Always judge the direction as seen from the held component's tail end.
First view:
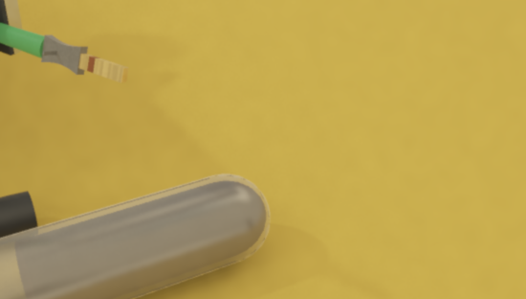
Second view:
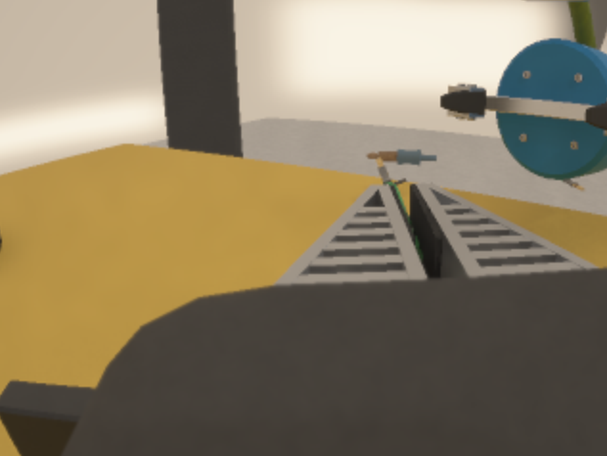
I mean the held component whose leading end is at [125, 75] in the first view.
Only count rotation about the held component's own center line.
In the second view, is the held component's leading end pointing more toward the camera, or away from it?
away
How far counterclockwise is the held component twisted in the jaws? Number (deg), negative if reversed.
+21
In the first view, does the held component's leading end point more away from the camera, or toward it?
toward
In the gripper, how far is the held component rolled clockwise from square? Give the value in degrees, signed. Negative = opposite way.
-21
